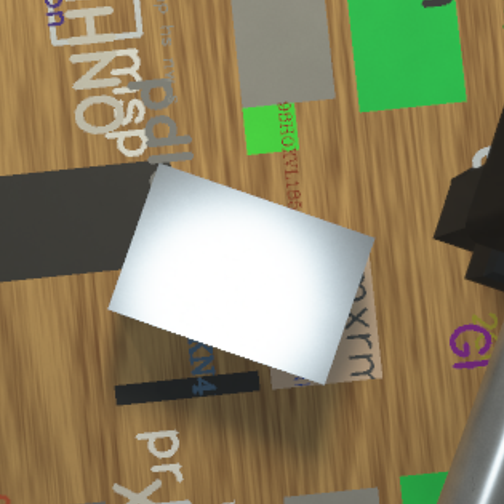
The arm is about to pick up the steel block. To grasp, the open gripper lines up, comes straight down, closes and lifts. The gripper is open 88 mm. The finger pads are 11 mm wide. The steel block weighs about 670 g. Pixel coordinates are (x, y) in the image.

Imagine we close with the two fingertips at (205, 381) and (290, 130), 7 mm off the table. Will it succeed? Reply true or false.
true
